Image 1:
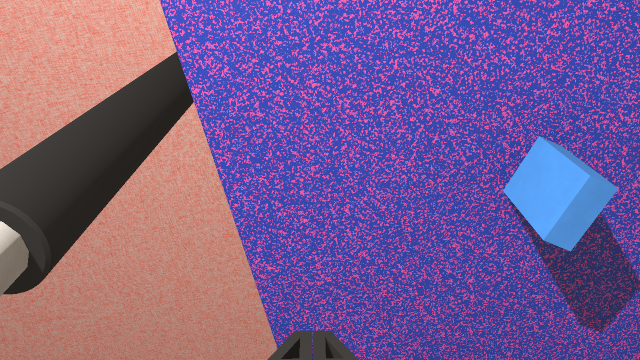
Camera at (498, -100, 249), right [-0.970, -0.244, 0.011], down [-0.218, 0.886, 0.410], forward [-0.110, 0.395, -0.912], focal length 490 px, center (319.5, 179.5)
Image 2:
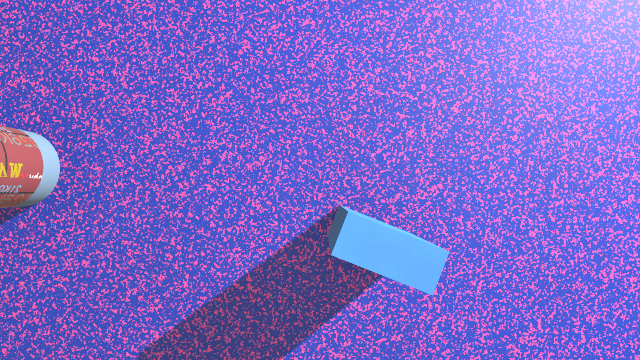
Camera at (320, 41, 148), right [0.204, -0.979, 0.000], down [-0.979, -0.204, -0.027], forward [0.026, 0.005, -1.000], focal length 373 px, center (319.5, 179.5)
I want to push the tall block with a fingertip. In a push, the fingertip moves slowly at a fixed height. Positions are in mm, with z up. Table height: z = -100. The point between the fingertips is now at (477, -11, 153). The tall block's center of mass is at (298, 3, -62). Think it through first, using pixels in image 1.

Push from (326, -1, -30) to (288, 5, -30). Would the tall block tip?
Center of mass: (553, 189)
Path: (539, 196) to (588, 217)
The push is 70 mm up, and the edge of the base is 11 mm past the center of mass.
Tipping takes table friction over about 0.2, and most tables have more.
Answer: Yes
